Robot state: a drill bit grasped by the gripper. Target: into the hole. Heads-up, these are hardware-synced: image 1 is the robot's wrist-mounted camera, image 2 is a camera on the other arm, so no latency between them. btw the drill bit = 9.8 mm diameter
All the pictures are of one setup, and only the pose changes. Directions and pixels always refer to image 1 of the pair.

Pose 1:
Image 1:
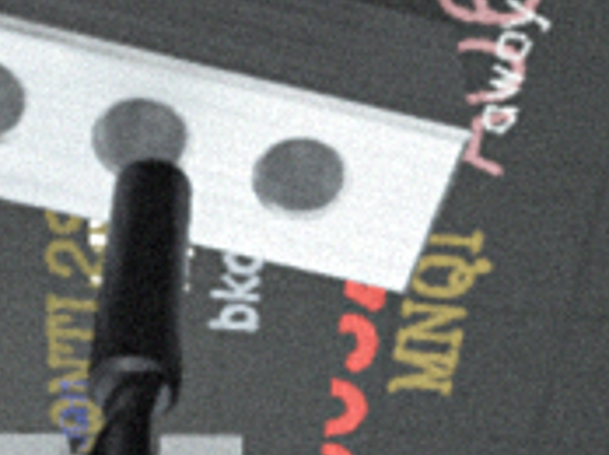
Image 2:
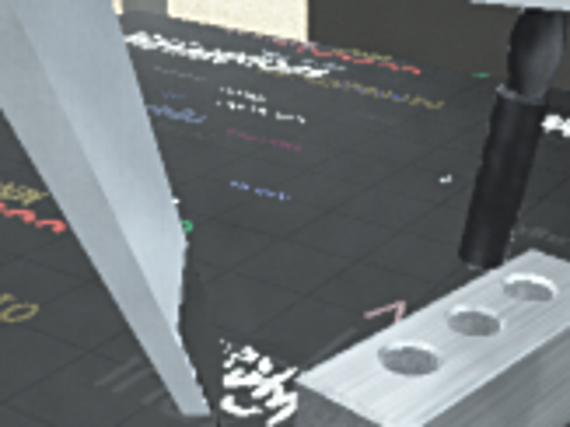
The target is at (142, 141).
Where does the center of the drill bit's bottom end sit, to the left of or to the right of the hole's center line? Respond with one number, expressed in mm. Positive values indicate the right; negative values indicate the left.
+2

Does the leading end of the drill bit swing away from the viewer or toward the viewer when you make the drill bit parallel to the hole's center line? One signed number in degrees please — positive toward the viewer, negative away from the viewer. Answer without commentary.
-6.3

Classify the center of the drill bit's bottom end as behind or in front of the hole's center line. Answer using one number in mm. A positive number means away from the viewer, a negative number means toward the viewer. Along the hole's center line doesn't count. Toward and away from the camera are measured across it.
-1
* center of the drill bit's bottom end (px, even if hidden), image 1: (153, 185)
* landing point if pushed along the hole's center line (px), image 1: (162, 135)
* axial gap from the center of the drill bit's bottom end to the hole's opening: 12 mm

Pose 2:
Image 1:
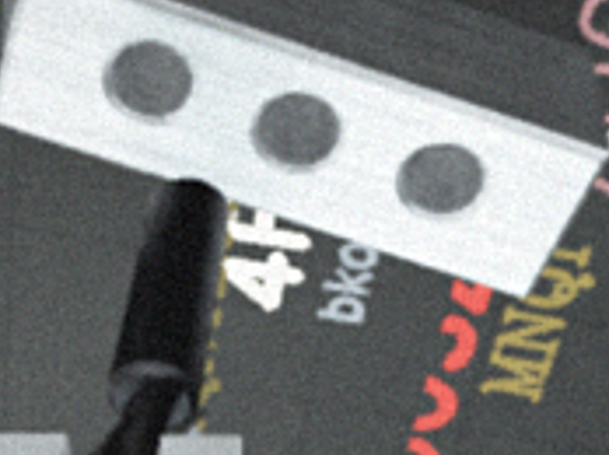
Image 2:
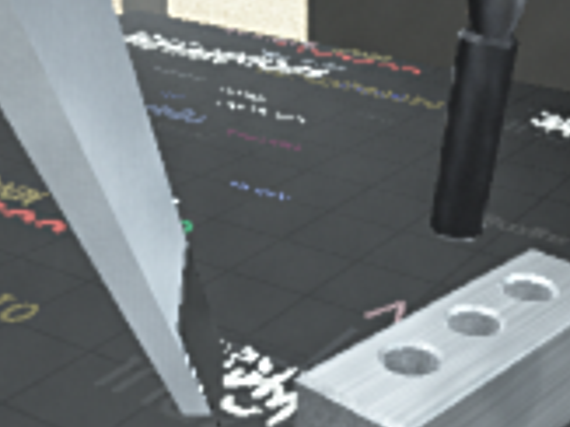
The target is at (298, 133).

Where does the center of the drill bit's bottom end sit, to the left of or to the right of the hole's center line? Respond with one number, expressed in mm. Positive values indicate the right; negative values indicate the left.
-12

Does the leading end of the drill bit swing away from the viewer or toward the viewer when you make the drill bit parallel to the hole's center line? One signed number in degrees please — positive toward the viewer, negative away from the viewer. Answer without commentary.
-3.5

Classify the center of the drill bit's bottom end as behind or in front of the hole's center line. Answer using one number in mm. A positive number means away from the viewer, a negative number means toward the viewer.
-1
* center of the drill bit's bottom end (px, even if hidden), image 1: (191, 204)
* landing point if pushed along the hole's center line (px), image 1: (214, 112)
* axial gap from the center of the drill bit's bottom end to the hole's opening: 23 mm
